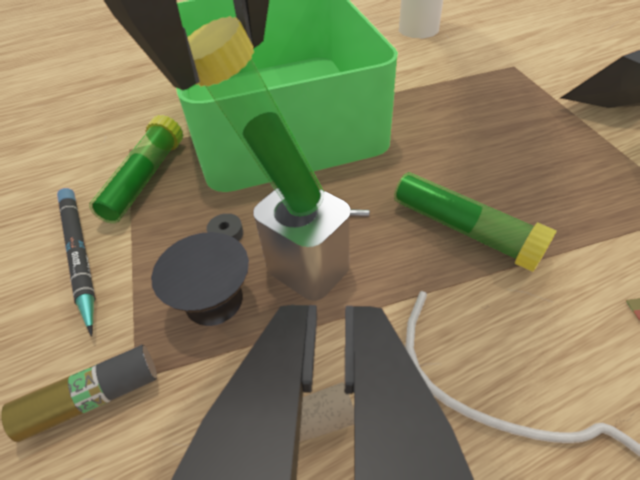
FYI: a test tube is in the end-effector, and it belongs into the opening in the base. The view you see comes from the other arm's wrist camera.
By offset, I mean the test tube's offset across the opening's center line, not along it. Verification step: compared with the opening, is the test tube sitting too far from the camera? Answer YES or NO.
YES

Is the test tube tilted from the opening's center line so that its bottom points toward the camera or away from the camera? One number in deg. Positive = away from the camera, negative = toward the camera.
1

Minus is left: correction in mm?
-6.8 mm

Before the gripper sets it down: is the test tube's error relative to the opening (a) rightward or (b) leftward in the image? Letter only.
a

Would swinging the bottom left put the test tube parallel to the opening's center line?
Yes

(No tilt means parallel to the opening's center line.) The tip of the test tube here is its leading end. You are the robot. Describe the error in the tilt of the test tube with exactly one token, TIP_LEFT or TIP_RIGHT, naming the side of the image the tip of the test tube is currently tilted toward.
TIP_RIGHT

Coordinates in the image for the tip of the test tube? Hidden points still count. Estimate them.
[306, 201]

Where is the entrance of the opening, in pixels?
[295, 211]

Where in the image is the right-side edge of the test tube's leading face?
[323, 195]

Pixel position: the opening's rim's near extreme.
[297, 226]

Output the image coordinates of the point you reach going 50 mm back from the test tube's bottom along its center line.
[267, 136]

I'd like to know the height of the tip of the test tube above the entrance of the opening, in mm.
3.5 mm

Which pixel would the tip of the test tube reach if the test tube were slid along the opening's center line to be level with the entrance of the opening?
[306, 205]
